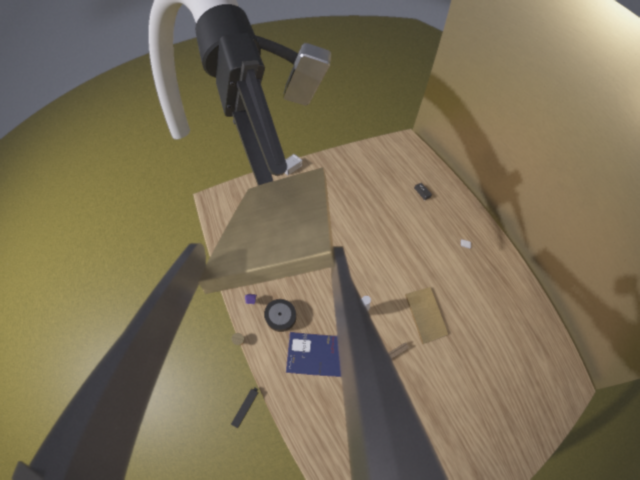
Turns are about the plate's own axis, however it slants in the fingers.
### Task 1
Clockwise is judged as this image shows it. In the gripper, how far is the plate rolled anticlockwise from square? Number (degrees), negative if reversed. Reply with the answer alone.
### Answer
18
